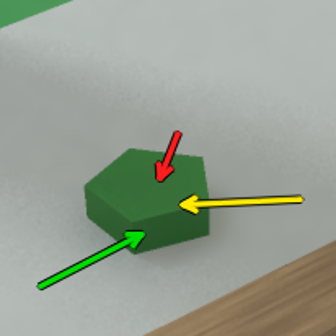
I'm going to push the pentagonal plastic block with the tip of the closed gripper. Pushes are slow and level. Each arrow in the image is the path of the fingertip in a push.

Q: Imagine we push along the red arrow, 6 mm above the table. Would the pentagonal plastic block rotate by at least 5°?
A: No
